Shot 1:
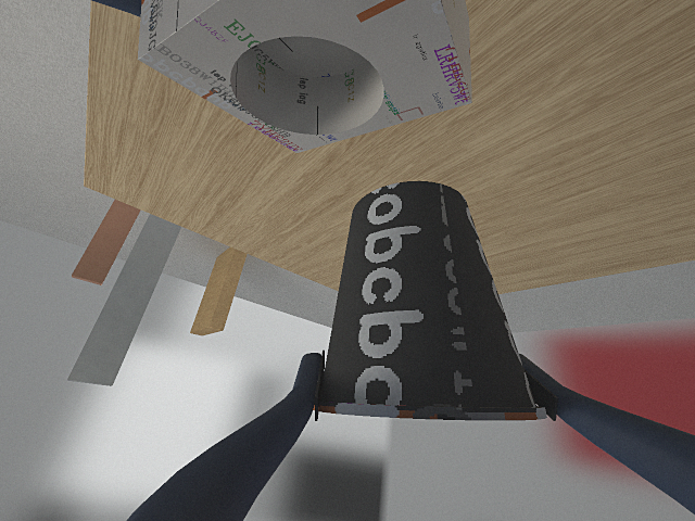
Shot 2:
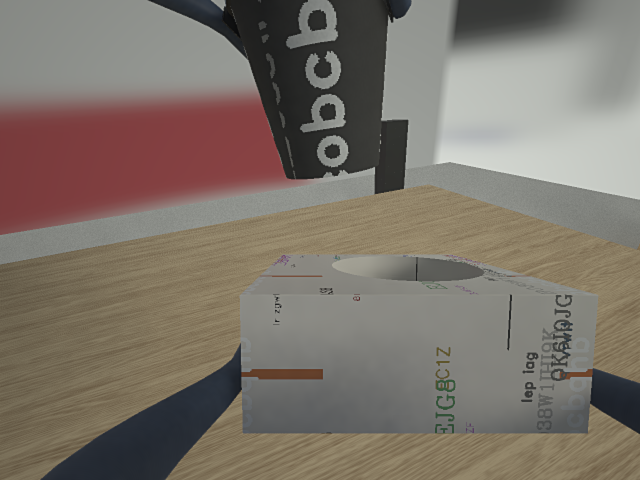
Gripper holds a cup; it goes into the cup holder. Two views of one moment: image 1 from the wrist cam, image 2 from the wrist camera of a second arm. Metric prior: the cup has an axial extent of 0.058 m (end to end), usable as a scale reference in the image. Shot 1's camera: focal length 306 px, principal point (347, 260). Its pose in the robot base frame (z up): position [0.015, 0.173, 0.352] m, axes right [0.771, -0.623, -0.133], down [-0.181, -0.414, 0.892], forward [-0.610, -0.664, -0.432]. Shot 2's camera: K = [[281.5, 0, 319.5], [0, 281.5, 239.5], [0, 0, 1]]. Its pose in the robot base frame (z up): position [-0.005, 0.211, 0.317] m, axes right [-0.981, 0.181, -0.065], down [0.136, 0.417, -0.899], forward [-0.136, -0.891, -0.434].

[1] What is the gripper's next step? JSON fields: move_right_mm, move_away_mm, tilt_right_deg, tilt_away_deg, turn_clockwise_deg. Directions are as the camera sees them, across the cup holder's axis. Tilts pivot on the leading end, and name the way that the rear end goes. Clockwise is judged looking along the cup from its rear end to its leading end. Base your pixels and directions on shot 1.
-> {"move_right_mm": -31.2, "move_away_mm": -12.2, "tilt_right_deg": 0, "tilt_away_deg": 18, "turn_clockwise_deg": 0}
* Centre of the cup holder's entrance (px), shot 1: (309, 97)
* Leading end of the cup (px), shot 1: (407, 216)
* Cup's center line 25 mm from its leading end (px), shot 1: (412, 288)
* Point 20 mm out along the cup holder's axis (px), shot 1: (308, 160)
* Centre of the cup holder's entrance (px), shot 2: (402, 265)
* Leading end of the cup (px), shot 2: (331, 169)
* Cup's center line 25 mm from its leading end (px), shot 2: (323, 101)
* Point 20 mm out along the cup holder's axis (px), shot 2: (404, 202)
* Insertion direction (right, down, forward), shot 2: [0.00, 1.00, 0.08]
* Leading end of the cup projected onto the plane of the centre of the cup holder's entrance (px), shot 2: (331, 255)
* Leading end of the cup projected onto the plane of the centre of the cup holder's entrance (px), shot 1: (406, 117)

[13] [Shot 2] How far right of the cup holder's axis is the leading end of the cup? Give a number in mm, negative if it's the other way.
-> -25
